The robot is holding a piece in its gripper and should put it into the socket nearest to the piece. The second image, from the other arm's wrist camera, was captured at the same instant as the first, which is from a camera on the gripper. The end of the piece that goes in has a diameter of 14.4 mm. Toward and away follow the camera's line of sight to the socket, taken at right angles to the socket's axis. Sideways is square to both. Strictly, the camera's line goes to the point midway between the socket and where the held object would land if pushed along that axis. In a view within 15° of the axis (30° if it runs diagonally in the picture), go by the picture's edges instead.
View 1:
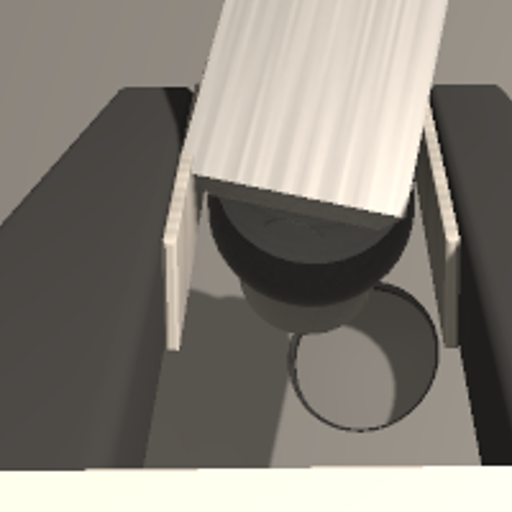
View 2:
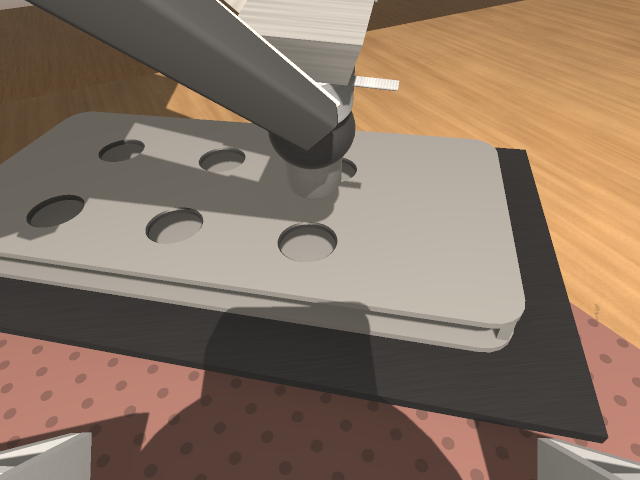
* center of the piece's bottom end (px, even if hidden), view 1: [307, 270]
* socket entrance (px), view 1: [363, 354]
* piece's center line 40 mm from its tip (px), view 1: [318, 94]
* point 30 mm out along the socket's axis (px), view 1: [305, 258]
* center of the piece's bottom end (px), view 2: [314, 179]
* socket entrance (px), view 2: [307, 240]
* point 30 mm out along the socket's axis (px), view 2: [301, 149]
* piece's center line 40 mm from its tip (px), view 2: [307, 32]
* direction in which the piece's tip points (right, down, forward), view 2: [0.02, 0.56, 0.83]
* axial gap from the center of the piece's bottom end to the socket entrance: 19.8 mm
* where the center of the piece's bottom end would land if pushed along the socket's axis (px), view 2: [316, 235]
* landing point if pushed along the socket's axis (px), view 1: [344, 332]
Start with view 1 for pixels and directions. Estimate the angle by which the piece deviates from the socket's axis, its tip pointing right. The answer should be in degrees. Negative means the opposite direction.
-12
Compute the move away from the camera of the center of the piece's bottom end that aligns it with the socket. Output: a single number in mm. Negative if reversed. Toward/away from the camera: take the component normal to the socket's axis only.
-3.4
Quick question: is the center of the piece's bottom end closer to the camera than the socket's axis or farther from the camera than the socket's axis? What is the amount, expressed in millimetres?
farther, 3.4 mm
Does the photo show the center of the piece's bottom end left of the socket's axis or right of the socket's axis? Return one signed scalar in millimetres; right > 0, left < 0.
-0.5
